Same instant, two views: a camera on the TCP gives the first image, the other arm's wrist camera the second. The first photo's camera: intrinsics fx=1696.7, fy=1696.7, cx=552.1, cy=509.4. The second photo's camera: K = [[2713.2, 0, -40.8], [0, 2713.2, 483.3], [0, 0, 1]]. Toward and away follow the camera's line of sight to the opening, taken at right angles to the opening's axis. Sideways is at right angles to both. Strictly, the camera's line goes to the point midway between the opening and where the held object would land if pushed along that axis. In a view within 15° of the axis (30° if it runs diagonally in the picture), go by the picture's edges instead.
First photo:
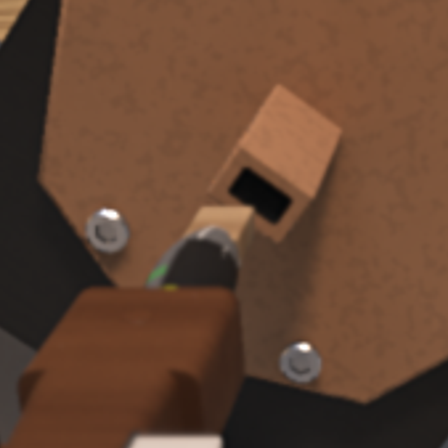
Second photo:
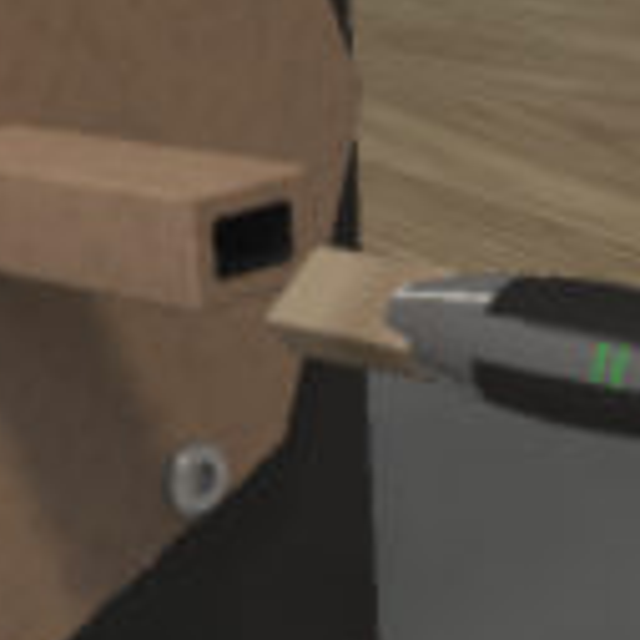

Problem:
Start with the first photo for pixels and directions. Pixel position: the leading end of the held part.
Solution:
[228, 220]
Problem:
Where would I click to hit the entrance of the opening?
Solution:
[260, 196]
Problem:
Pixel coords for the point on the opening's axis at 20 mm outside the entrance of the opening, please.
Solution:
[233, 247]
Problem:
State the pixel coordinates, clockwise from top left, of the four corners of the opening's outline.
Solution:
[245, 164], [295, 199], [275, 227], [225, 192]
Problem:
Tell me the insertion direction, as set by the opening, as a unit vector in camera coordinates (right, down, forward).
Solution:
[0.00, -0.46, 0.89]
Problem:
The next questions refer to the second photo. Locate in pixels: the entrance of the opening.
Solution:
[253, 240]
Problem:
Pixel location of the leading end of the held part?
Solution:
[303, 298]
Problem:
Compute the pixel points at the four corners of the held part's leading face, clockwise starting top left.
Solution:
[316, 243], [342, 278], [289, 353], [263, 319]
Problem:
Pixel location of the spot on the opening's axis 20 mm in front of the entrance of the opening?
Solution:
[478, 279]
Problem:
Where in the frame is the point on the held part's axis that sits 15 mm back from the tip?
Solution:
[475, 332]
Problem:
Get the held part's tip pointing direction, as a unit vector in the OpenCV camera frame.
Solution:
[-0.61, -0.19, 0.77]
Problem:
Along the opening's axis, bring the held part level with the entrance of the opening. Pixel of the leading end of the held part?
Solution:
[238, 286]
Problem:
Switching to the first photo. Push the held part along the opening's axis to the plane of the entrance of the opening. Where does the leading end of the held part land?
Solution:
[237, 205]
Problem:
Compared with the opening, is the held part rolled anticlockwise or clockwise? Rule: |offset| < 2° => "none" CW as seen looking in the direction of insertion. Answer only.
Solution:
Anticlockwise
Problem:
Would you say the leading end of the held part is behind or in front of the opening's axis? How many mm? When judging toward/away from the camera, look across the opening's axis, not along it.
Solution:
2.6 mm behind
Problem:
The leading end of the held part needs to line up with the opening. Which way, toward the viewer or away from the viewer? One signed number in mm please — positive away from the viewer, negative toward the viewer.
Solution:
-2.6
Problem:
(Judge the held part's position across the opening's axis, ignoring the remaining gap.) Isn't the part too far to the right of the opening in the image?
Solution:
No
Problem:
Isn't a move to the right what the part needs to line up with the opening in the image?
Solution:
Yes
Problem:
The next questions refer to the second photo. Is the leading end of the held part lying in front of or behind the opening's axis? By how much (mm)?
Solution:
0.6 mm in front
